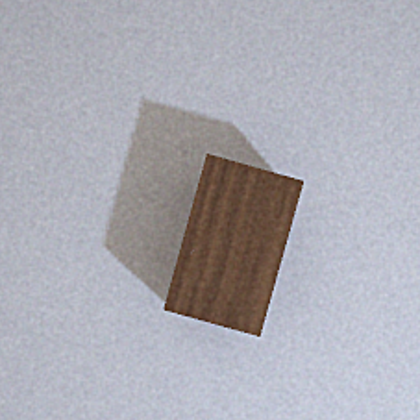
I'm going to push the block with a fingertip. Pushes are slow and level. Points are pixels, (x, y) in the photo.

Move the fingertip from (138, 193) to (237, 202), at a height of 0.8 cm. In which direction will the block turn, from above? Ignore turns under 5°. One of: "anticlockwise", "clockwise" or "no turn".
clockwise
